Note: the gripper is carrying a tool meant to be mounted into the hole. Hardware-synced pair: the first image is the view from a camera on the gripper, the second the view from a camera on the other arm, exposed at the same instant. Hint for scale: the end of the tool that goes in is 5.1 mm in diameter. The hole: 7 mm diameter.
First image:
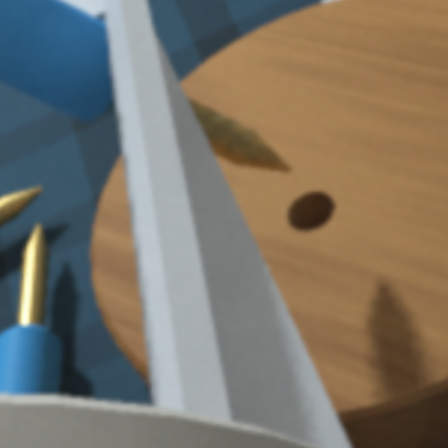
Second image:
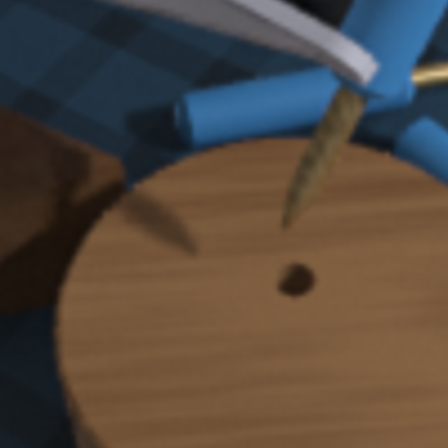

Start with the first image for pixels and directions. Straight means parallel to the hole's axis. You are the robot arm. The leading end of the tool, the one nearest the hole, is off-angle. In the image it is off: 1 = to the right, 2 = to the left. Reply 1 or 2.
1
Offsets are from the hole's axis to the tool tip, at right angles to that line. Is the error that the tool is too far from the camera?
No
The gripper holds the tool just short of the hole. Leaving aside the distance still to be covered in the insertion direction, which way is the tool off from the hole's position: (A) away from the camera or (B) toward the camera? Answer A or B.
B
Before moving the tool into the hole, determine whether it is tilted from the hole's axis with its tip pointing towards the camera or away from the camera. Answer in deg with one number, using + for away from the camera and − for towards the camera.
-10
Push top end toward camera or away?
toward
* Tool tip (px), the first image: (290, 170)
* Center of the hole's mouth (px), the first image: (310, 211)
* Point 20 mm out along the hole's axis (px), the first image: (266, 119)
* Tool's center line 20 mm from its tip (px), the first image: (167, 109)
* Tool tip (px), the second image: (283, 229)
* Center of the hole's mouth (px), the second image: (294, 279)
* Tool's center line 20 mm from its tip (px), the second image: (336, 125)
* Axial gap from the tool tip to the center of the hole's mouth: 11.9 mm
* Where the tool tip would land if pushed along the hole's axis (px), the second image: (283, 272)
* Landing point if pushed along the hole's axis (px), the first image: (315, 223)
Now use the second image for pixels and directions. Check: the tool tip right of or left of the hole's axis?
Left
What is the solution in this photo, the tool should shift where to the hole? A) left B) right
B
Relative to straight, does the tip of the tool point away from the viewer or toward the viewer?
toward
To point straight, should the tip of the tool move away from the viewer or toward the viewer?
away
